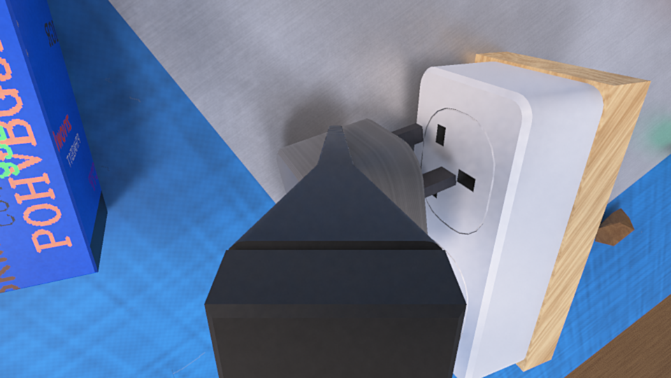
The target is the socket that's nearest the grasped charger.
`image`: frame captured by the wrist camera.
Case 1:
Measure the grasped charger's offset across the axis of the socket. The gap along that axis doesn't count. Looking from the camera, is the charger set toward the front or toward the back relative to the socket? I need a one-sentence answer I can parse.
It is set toward the back.
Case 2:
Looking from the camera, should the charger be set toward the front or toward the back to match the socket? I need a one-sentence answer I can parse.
It should be set toward the front.
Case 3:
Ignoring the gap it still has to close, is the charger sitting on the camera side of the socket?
No
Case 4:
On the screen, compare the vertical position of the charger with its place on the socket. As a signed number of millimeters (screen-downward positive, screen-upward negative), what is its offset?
-2.9 mm
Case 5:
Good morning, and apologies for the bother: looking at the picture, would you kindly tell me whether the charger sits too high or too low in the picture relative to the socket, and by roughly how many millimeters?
Too high, by 2.9 mm
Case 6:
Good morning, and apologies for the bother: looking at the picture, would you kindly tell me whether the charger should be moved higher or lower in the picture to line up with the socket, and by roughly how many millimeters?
Lower, by 2.9 mm
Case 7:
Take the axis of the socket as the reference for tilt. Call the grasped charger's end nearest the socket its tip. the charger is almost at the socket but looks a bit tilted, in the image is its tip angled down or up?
its tip is angled up.
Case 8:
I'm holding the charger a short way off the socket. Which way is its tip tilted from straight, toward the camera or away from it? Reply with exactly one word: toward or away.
toward
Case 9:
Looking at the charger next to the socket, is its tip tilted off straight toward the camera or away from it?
Its tip is tilted off toward the camera.
